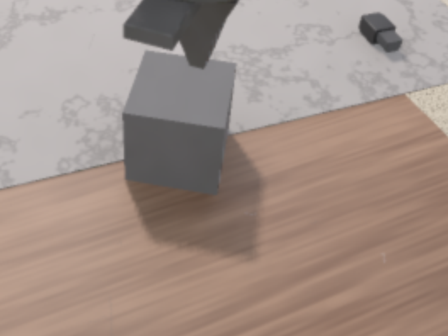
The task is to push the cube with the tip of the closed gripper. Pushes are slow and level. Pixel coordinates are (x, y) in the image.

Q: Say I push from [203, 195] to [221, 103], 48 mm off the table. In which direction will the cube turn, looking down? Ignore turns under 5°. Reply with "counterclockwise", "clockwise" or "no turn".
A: counterclockwise
